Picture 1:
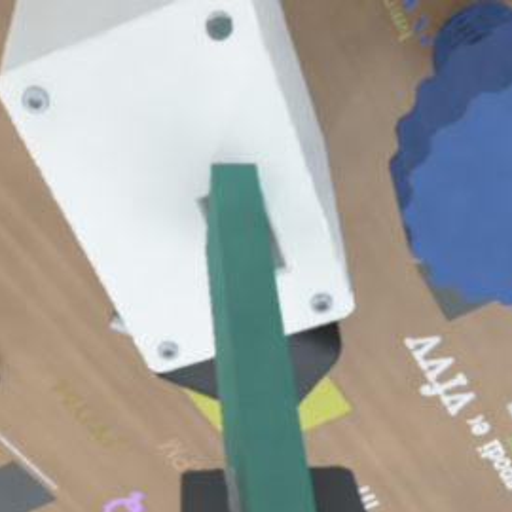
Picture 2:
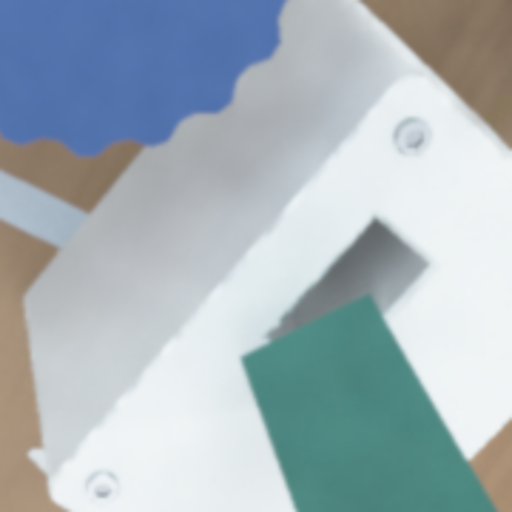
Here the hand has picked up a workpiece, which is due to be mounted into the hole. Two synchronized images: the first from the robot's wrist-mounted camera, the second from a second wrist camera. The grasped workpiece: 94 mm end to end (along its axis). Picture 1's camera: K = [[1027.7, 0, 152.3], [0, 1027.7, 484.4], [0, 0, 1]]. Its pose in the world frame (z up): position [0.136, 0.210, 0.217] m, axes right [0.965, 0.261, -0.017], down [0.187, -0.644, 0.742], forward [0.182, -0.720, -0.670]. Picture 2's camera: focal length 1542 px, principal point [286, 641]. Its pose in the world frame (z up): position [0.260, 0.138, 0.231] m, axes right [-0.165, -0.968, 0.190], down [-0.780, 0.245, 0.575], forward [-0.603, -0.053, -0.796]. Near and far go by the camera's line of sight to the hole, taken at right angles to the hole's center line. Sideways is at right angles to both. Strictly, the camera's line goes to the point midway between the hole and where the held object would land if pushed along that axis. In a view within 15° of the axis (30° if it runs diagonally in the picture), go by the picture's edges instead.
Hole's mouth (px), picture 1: [245, 236]
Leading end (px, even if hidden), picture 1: [229, 207]
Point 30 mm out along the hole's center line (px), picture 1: [253, 344]
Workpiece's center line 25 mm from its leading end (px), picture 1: [240, 294]
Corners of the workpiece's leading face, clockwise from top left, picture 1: [213, 164], [253, 164], [244, 247], [207, 247]
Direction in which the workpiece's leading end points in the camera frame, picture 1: [-0.02, -0.74, 0.67]
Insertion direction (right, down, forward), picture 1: [0.02, -0.74, 0.67]
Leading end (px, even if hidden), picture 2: [315, 349]
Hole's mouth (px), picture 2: [350, 304]
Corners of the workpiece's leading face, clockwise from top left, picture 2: [243, 356], [366, 296], [387, 342], [266, 401]
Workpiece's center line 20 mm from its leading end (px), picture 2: [348, 419]
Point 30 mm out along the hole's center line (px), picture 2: [412, 417]
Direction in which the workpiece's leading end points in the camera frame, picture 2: [-0.17, -0.55, 0.82]
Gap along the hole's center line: 0.3 mm
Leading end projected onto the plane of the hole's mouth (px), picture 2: [315, 348]
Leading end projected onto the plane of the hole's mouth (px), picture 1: [229, 206]
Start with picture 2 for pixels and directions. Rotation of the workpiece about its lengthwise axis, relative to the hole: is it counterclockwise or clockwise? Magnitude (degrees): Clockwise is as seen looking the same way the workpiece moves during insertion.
24° clockwise
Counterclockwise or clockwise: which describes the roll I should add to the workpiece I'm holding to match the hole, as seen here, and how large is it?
Counterclockwise, 24°.
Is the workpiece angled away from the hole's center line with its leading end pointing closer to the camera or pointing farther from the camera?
Farther
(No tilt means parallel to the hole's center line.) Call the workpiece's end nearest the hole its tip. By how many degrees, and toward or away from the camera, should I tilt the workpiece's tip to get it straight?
2 degrees, toward the camera.
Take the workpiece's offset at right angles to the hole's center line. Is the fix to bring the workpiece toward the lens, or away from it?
Toward the lens, 3.0 mm.
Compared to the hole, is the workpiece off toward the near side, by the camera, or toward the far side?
Toward the far side, 3.0 mm.
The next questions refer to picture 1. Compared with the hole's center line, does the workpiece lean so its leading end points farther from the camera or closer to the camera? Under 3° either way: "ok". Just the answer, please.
ok
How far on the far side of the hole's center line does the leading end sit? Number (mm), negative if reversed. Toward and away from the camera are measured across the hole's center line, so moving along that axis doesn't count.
-6.5
